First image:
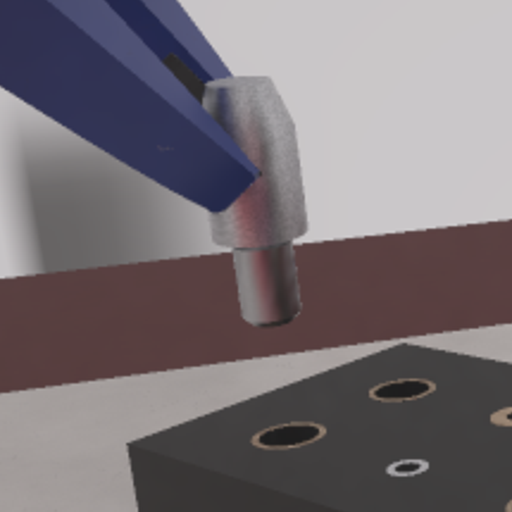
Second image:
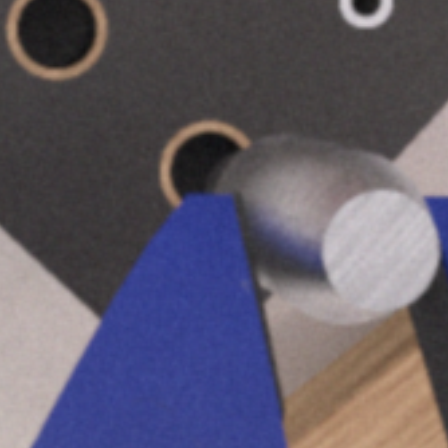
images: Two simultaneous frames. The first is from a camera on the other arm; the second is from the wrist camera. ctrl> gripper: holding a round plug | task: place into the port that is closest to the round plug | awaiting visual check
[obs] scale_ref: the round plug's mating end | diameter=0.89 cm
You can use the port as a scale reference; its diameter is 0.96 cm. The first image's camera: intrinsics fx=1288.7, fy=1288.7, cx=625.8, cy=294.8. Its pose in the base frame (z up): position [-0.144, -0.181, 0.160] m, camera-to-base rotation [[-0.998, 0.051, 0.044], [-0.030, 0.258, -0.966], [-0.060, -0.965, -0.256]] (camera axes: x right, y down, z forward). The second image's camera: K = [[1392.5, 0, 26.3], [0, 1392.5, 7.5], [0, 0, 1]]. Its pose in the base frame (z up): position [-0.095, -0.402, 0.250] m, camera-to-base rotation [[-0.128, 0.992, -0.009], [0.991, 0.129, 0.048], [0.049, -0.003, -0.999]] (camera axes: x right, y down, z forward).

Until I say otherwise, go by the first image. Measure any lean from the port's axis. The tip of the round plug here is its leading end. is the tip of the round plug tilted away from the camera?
yes

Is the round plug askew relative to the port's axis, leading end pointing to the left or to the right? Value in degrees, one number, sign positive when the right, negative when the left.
0

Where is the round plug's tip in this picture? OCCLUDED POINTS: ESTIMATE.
(273, 320)

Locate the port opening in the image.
(289, 435)

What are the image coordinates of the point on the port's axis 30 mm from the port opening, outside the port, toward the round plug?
(264, 251)

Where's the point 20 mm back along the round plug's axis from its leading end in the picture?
(255, 195)

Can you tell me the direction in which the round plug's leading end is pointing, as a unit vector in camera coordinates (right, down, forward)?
[0.04, 0.94, 0.33]

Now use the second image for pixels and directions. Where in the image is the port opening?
(209, 171)

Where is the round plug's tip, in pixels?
(243, 192)

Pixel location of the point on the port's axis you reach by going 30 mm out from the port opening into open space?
(266, 207)

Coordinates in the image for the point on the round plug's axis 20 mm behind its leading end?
(307, 219)

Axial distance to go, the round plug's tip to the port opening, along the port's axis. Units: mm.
19.1 mm

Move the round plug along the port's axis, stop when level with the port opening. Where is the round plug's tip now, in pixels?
(210, 171)

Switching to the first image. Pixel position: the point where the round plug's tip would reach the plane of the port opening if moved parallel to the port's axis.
(288, 435)
